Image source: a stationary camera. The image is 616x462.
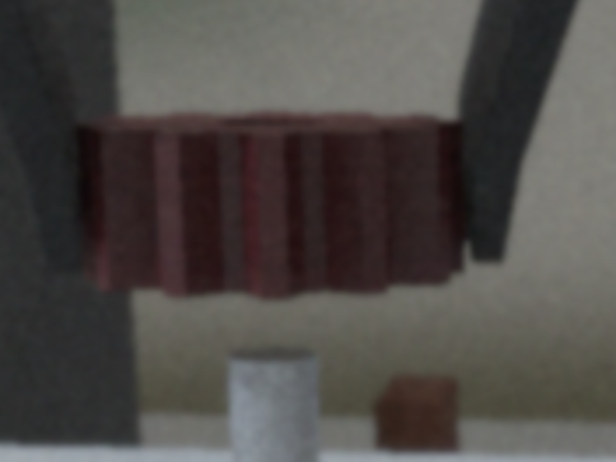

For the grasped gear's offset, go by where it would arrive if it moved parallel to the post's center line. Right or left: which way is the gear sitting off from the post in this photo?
right

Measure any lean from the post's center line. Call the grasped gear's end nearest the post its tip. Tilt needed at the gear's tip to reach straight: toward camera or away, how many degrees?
Away, 2.1°

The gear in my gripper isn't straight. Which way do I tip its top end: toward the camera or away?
Toward the camera.

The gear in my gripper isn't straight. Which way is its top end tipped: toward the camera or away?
Away from the camera.
